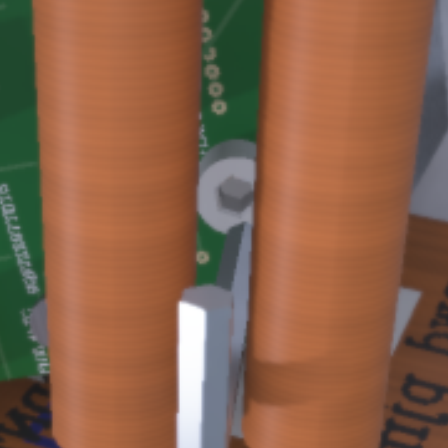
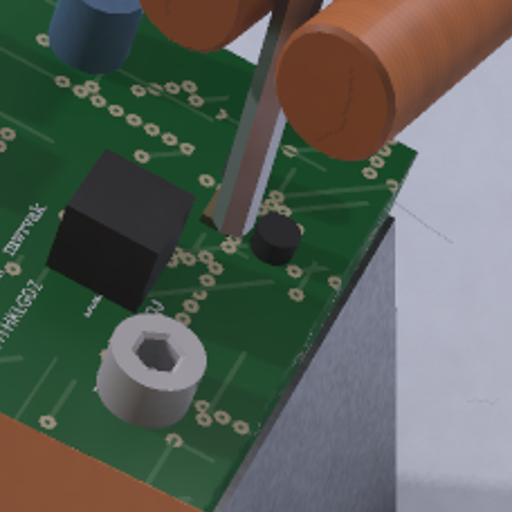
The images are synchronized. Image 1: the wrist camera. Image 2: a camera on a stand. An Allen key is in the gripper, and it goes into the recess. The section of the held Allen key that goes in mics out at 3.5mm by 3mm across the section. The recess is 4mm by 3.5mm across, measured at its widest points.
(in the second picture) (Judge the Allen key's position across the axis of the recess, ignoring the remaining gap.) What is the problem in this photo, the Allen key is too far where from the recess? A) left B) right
B

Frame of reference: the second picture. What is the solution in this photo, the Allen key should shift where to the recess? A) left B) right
A

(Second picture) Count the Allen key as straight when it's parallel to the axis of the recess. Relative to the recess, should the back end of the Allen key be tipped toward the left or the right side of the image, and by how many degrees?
Toward the right side, 5 degrees

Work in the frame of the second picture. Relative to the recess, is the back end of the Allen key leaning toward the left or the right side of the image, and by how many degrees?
Toward the left side, 5 degrees

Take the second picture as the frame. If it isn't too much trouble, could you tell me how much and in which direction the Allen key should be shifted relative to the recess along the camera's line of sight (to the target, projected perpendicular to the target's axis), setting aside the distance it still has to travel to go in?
2.0 mm toward the camera

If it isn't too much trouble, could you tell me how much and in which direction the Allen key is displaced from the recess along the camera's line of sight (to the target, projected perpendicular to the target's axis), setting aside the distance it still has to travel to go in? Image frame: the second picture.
2.0 mm away from the camera

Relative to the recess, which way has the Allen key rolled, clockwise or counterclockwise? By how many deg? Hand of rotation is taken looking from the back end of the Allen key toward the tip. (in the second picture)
clockwise, 13°

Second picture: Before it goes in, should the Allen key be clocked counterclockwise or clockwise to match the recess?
counterclockwise

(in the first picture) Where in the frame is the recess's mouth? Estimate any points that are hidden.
x=236, y=196

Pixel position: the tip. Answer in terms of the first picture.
x=244, y=237

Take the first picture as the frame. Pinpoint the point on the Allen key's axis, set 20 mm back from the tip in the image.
x=222, y=351

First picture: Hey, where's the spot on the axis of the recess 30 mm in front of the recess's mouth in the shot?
x=233, y=344

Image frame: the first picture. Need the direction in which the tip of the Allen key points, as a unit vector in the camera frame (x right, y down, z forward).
[0.09, -0.51, 0.86]

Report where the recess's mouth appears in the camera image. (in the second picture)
x=159, y=352

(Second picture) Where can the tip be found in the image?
x=231, y=224

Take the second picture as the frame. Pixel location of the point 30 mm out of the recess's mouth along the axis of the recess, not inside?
x=261, y=104

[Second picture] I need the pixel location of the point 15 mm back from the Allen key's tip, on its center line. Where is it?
x=273, y=87

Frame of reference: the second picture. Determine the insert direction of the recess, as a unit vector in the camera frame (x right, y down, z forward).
[-0.27, 0.52, 0.81]

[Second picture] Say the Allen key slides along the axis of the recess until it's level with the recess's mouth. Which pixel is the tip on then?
x=181, y=342

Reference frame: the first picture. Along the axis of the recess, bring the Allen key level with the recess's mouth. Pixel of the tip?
x=244, y=174

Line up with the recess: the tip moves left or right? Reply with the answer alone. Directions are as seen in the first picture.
left
